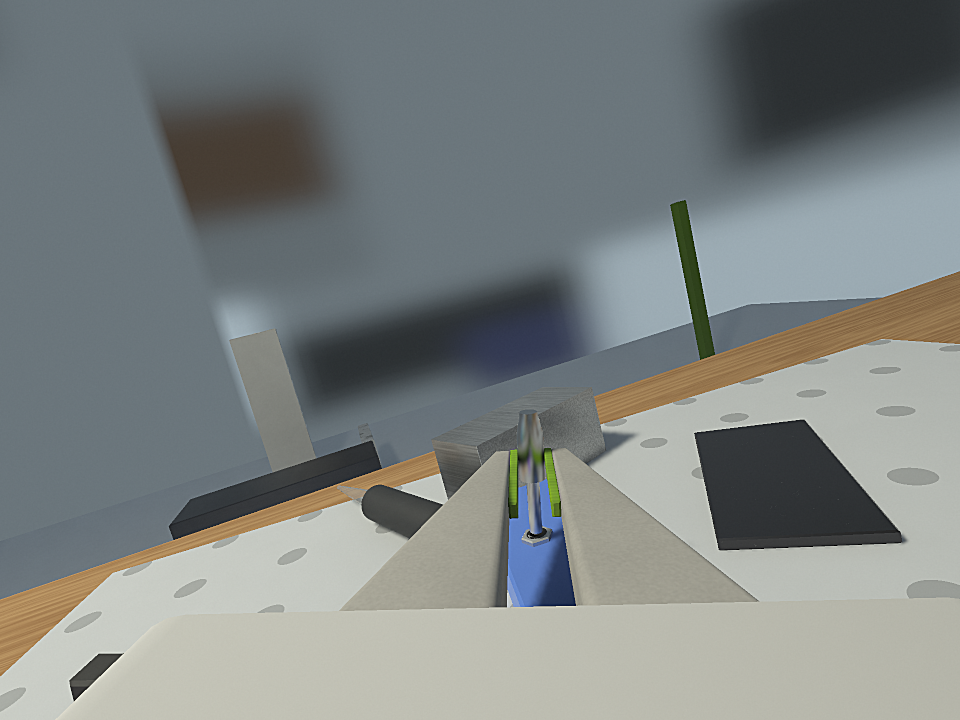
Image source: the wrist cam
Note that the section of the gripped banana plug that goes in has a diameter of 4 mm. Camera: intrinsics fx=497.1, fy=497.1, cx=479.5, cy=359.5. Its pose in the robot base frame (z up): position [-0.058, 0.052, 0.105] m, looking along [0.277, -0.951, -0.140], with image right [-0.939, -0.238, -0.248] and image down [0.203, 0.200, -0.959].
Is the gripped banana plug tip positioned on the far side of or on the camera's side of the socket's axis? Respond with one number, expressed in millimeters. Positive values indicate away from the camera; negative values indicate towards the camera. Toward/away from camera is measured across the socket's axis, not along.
-2.5
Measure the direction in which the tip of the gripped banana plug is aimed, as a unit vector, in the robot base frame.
[0.17, 0.02, -0.99]
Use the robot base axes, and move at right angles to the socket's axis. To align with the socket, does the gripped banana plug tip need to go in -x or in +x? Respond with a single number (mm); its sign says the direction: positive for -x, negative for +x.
-0.6
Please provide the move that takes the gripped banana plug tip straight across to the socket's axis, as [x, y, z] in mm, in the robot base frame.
[0.6, -2.5, 0.0]
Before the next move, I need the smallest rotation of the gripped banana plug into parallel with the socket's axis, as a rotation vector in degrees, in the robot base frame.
[-1, 10, 0]
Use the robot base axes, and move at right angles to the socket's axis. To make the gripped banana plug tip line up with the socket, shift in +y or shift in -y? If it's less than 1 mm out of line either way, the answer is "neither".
-y
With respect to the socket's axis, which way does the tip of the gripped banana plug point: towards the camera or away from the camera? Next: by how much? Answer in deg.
away, 1°
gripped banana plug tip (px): [536, 532]
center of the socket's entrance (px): [536, 533]
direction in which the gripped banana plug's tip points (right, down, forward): [0.08, 0.98, 0.17]
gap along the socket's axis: 1.7 mm
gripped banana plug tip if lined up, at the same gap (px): [535, 528]
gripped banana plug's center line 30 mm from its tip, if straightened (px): [513, 442]
